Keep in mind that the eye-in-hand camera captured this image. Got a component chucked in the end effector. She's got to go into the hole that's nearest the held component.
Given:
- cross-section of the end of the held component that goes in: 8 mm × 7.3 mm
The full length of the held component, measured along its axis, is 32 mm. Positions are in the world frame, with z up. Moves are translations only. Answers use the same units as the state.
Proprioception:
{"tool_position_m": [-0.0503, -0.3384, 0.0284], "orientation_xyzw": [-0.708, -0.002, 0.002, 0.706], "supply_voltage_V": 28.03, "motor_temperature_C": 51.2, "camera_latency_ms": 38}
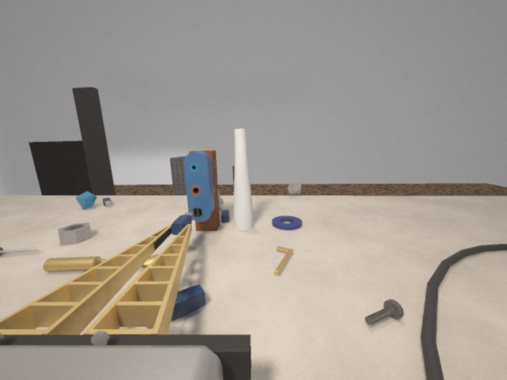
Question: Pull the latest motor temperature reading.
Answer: 51.2 C
